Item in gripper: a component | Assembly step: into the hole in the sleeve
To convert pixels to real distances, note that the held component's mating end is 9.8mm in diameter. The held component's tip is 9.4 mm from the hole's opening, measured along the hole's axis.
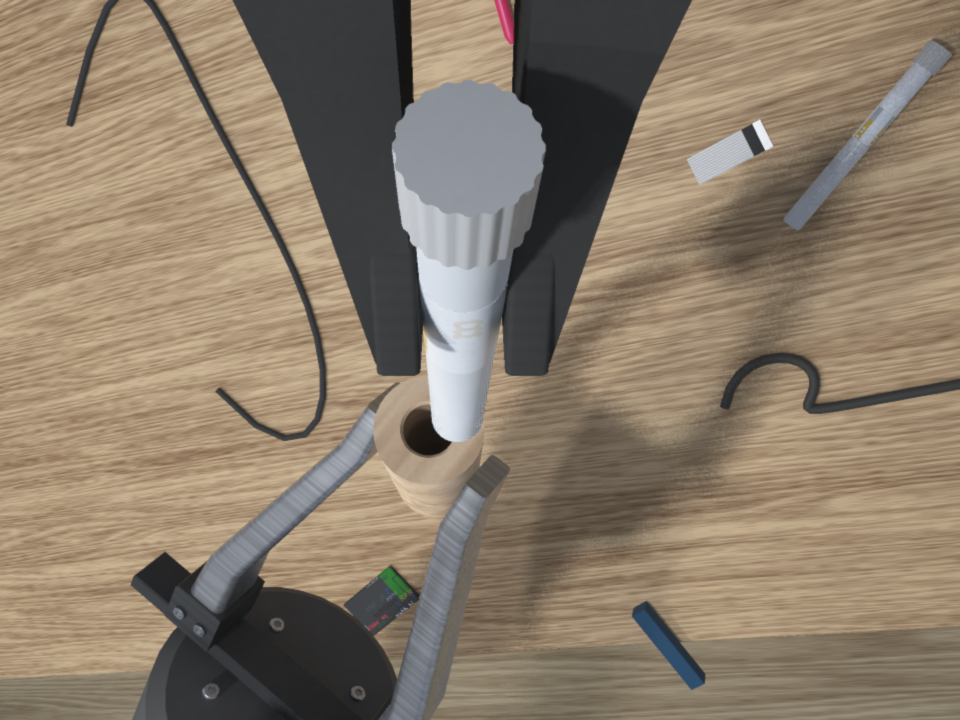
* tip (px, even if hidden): (457, 417)
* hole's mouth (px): (429, 429)
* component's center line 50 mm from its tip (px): (460, 338)
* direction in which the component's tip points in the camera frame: [-0.03, 0.28, 0.96]
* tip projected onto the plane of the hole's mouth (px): (457, 427)

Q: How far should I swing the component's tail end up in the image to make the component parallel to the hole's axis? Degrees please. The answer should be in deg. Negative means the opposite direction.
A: -0.4

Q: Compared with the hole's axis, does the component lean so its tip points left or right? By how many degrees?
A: left, 0.6°
